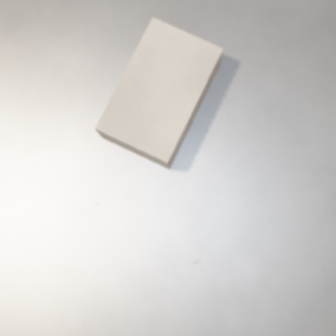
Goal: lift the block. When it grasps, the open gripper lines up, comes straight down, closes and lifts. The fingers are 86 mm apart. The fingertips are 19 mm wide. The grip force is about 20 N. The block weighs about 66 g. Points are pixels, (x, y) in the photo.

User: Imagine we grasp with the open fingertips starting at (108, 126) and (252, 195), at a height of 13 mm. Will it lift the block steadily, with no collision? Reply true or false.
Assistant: false
